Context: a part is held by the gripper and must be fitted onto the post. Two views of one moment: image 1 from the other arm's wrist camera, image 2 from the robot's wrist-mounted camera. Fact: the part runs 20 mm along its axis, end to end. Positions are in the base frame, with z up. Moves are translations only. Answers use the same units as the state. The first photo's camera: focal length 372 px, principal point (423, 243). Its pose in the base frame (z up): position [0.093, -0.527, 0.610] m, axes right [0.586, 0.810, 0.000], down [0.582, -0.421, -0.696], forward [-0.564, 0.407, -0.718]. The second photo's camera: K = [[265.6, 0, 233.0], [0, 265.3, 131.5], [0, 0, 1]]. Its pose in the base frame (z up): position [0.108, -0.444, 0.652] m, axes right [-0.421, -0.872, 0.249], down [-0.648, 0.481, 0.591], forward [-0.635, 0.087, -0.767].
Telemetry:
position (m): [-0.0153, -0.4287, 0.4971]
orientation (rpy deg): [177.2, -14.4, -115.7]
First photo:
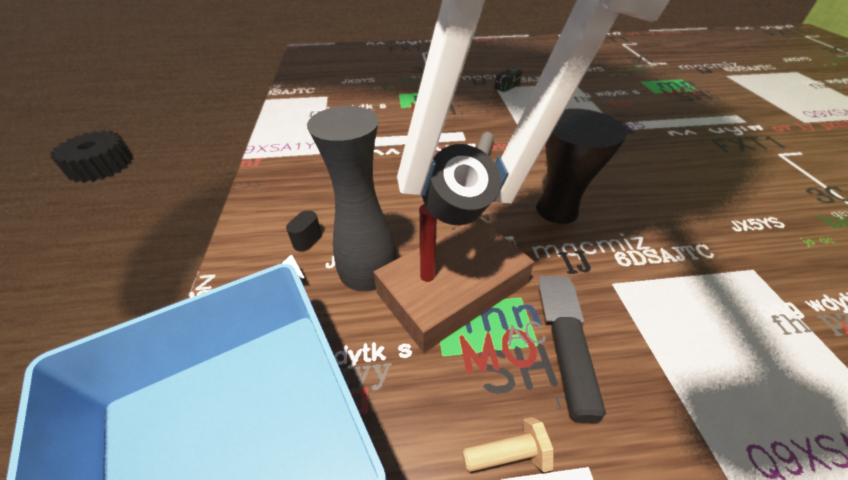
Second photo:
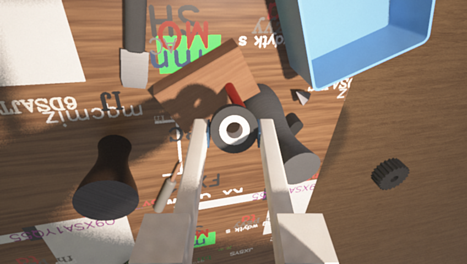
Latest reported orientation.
[177.2, -14.4, -115.7]
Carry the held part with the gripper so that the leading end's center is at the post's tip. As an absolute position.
[-0.0218, -0.4399, 0.4890]
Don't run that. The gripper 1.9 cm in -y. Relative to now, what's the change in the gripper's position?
[0.0000, -0.0190, 0.0000]
